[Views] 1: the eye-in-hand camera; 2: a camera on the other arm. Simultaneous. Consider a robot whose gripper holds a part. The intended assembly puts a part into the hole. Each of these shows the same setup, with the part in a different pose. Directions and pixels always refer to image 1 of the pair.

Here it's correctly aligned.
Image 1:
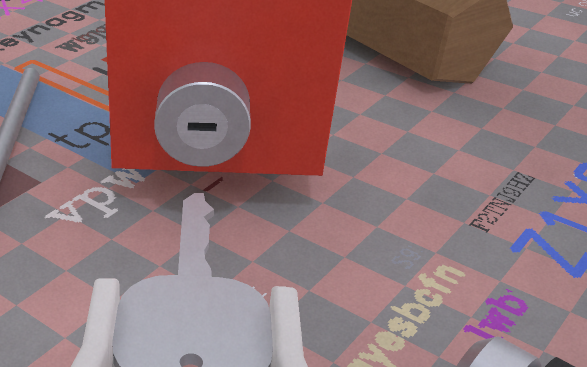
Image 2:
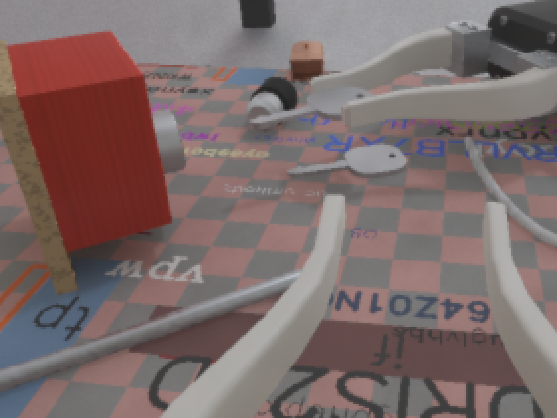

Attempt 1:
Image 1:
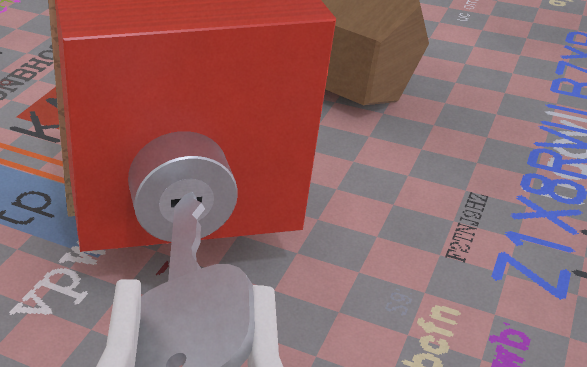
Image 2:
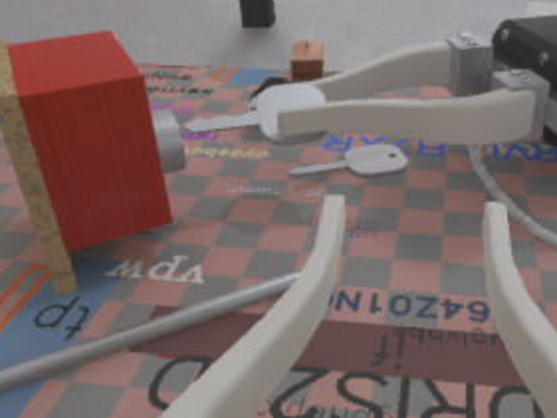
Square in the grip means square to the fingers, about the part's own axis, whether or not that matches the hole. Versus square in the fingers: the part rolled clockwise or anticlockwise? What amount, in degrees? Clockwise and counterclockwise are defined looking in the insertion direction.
31° anticlockwise
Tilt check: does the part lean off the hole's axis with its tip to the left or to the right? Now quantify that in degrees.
12° right
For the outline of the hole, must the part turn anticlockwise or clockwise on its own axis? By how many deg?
31° clockwise
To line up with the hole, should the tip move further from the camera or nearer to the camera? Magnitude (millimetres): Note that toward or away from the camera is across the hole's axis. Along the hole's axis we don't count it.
4.3 mm further
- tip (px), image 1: [190, 196]
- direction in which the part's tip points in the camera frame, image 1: [0.09, -0.65, 0.75]
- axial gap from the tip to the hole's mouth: 4.0 mm

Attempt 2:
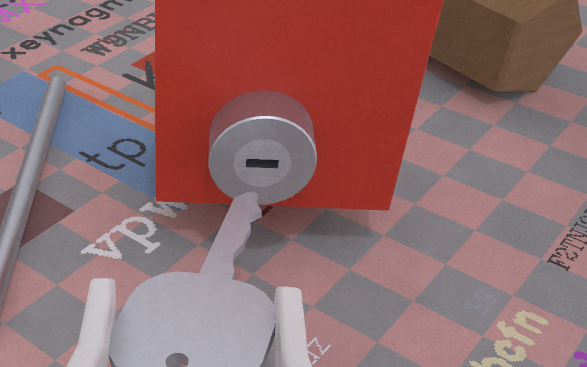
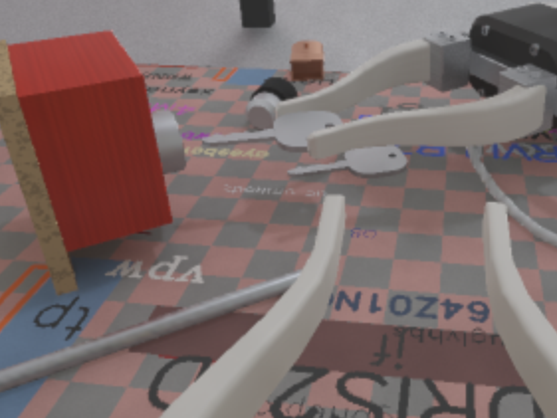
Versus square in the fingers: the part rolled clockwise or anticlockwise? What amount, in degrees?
5° anticlockwise
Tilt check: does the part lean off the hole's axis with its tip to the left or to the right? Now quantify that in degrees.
16° right
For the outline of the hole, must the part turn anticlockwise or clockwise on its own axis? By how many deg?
5° clockwise
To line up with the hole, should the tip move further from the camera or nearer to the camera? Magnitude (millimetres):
1.8 mm nearer
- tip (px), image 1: [252, 195]
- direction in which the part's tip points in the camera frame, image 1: [0.36, -0.65, 0.67]
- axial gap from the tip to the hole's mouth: 9.2 mm

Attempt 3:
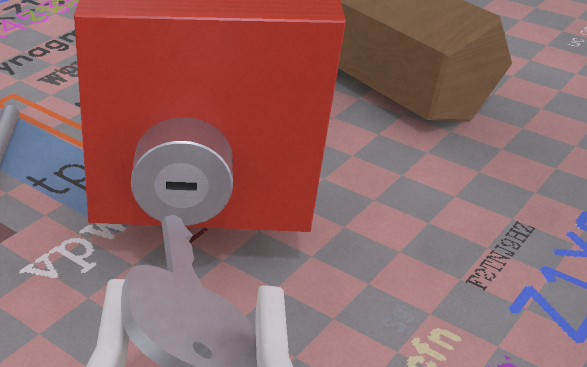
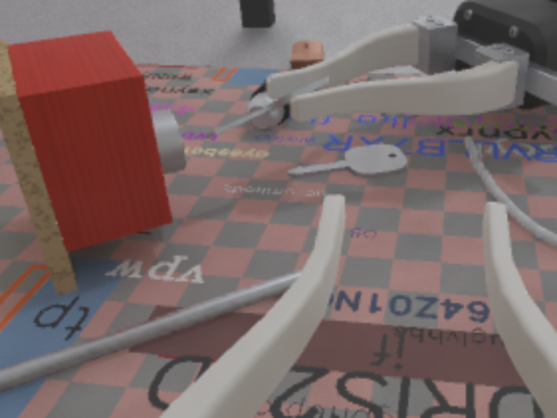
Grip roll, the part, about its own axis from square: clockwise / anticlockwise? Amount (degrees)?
29° clockwise
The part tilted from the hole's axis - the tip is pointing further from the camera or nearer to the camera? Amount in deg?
10° further
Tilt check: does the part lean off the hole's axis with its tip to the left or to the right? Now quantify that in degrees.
6° left
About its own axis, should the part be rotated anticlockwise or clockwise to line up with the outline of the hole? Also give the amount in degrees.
30° anticlockwise
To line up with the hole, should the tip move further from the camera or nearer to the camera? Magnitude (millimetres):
1.4 mm nearer
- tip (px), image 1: [175, 219]
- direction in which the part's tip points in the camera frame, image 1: [-0.03, -0.52, 0.86]
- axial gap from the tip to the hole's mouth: 11.4 mm

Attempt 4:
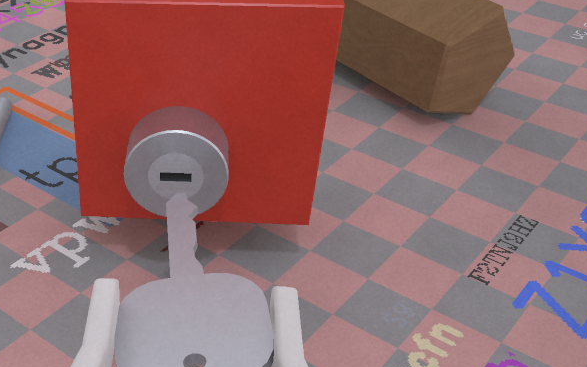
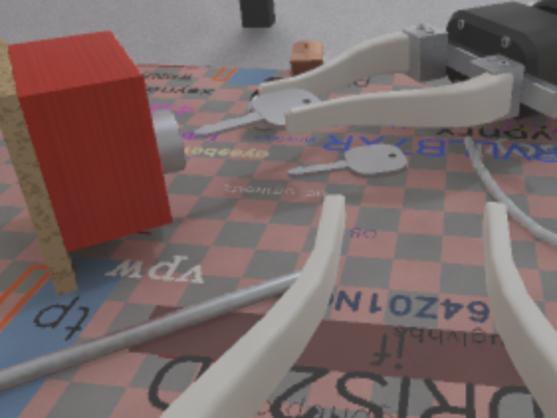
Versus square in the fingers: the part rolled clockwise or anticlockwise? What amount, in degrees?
8° anticlockwise
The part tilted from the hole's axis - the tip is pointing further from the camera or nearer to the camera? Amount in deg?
0°
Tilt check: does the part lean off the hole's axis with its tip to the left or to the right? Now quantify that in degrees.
5° left
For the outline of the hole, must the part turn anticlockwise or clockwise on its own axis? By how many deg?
8° clockwise
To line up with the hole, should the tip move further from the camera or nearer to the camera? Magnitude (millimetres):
0.1 mm further
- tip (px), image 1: [181, 196]
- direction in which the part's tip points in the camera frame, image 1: [-0.01, -0.65, 0.76]
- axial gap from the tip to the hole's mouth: 7.5 mm

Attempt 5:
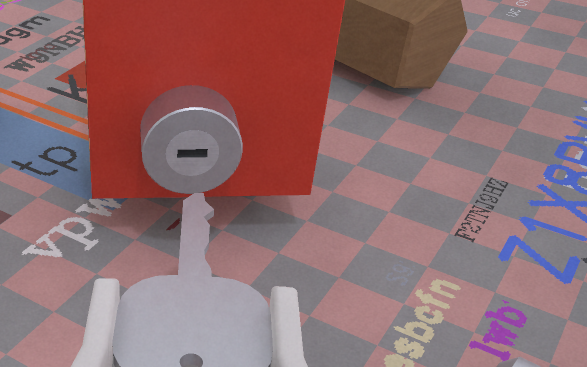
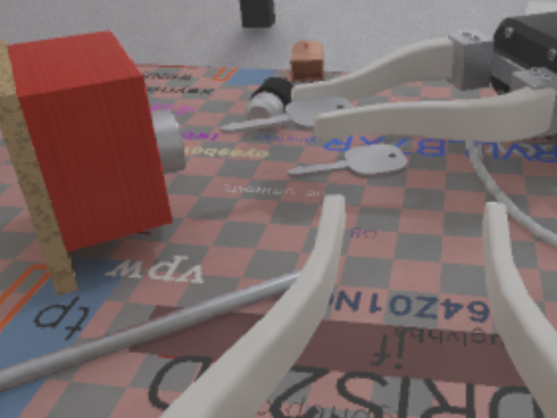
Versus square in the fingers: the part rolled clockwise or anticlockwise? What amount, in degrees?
0°
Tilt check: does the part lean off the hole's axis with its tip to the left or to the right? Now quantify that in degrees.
7° right
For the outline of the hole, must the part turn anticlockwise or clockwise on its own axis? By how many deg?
1° clockwise
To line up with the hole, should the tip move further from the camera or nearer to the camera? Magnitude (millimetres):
0.0 mm
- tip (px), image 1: [198, 196]
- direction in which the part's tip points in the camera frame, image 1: [0.09, -0.65, 0.75]
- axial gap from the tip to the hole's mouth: 17.6 mm
